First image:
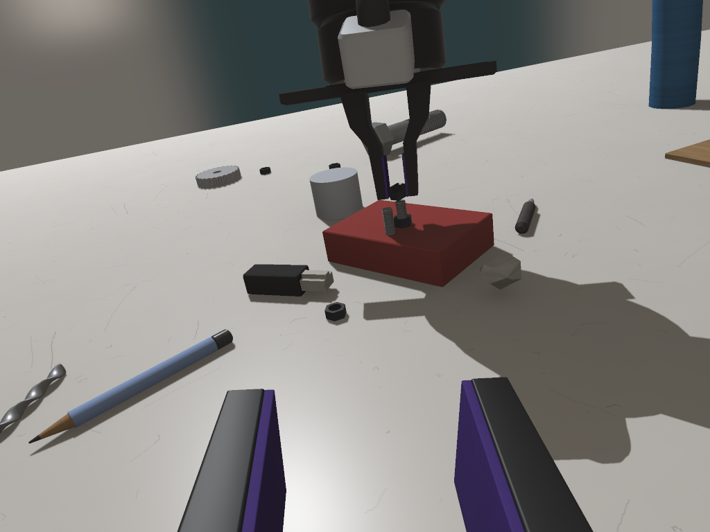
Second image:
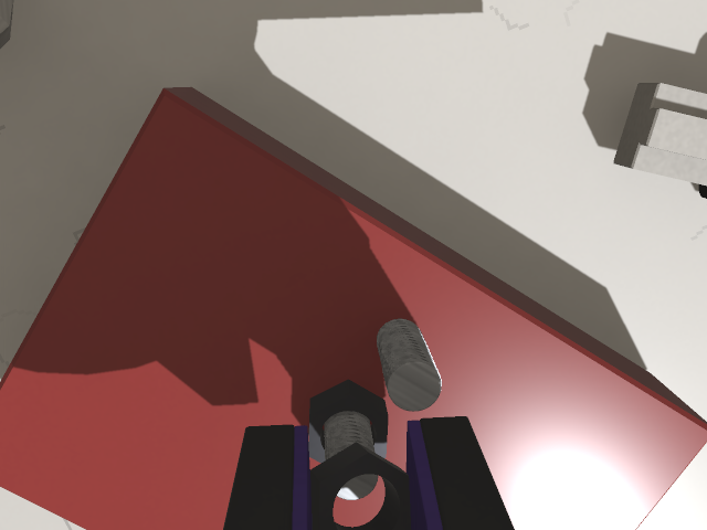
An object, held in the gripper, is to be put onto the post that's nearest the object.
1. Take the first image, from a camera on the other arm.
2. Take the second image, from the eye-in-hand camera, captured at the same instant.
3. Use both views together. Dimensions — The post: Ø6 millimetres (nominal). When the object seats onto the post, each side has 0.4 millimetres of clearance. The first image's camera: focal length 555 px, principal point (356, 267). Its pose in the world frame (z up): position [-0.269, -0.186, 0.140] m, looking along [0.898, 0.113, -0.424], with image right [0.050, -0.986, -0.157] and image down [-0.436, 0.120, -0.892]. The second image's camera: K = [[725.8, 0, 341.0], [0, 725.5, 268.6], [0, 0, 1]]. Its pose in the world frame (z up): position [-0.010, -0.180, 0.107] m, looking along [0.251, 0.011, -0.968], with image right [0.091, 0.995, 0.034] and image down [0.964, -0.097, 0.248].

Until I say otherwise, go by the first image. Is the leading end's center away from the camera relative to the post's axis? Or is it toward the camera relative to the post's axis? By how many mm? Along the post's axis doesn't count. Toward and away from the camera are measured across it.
0.1 mm toward

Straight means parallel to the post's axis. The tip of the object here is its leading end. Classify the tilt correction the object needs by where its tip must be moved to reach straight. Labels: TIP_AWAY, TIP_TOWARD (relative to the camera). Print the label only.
TIP_TOWARD

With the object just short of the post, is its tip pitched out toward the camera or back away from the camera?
Back away from the camera

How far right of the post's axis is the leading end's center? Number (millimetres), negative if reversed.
0.0

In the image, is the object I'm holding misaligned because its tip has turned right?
Yes
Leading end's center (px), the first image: (399, 195)
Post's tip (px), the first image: (400, 201)
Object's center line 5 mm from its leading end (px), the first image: (396, 188)
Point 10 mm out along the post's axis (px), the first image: (398, 184)
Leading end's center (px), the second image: (353, 494)
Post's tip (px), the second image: (352, 477)
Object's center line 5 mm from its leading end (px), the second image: (366, 508)
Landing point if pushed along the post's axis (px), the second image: (352, 477)
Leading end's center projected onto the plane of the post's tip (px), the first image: (400, 201)
